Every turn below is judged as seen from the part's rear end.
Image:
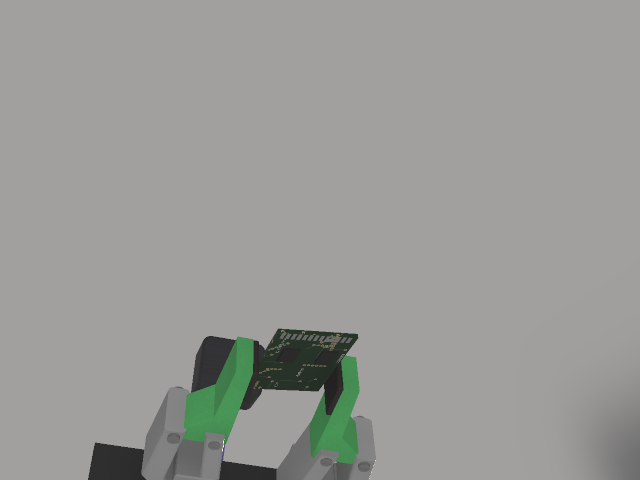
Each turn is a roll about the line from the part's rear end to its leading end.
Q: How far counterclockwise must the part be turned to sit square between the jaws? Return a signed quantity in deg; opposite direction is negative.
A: 9
